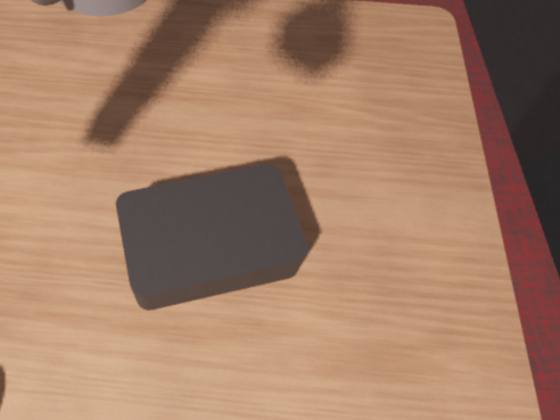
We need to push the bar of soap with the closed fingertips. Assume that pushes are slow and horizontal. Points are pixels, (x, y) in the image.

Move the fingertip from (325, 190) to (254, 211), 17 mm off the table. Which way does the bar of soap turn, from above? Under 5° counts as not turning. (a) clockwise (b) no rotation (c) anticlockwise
b
